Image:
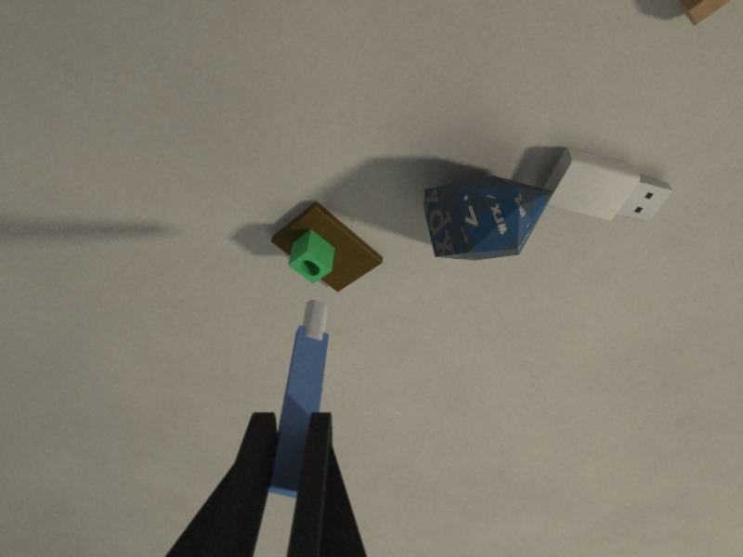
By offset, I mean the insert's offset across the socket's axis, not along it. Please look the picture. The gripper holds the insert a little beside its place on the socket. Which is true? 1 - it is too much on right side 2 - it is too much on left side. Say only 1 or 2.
1
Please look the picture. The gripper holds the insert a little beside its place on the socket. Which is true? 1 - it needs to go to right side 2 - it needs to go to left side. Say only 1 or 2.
2
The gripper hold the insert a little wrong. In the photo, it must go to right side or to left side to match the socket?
Left side
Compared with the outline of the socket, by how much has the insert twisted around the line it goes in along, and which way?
Anticlockwise, 23.2°.
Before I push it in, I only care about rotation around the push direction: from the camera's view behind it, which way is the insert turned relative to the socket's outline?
Counterclockwise
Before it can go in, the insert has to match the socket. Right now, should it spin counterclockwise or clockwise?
clockwise
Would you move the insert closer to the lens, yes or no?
No
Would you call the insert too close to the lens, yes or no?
Yes
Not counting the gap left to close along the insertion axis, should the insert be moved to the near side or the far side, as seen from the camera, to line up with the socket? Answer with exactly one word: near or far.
far
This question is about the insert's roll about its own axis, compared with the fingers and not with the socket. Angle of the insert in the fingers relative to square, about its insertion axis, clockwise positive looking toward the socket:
+23.8°
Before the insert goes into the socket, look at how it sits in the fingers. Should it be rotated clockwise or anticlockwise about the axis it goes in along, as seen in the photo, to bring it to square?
It should be rotated anticlockwise.
